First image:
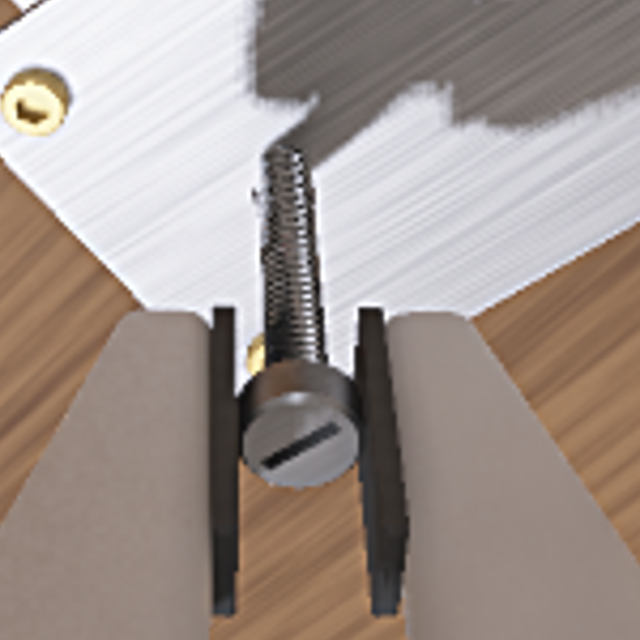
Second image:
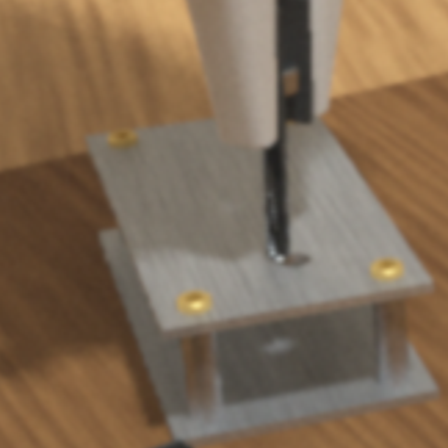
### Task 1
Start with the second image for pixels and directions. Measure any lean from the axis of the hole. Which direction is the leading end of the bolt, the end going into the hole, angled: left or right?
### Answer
left
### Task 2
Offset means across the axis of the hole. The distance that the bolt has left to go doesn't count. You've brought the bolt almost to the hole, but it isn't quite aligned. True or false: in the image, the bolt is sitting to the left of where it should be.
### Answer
True
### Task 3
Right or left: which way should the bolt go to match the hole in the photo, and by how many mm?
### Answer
Right, 2 mm
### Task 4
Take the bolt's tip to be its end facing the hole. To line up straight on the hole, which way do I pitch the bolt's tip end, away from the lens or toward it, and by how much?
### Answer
Away from the lens, 5°
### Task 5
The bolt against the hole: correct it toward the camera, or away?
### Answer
toward the camera
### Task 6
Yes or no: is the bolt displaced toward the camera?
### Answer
No
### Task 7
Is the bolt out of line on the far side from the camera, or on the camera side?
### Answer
On the far side from the camera, 1 mm.
